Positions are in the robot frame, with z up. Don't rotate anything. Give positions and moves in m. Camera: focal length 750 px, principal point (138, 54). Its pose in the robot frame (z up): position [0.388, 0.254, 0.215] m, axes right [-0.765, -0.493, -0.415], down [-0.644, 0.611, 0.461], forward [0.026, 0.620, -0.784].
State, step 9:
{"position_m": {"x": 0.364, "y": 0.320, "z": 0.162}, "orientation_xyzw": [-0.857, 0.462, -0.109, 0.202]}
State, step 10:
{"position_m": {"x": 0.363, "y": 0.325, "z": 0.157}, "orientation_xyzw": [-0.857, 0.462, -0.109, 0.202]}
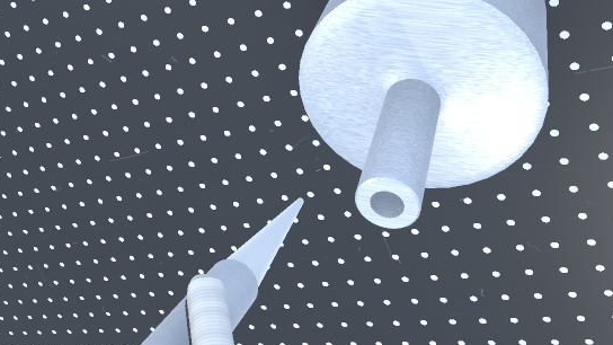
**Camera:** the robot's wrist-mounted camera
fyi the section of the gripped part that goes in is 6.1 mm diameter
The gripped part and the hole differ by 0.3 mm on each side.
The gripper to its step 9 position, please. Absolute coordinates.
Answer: {"x": 0.364, "y": 0.320, "z": 0.162}
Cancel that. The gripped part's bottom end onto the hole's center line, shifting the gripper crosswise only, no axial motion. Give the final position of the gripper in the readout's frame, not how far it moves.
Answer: {"x": 0.346, "y": 0.324, "z": 0.157}
